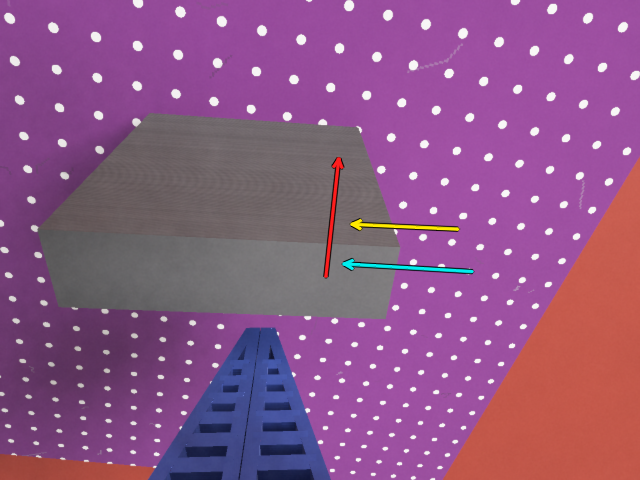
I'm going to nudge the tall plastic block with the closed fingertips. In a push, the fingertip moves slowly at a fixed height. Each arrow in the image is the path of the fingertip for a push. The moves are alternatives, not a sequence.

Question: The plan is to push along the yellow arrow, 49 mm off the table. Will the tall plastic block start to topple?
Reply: No

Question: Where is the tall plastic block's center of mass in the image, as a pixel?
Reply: (244, 195)

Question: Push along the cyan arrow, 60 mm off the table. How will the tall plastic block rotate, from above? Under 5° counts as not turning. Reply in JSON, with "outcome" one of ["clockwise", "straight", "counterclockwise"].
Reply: {"outcome": "straight"}
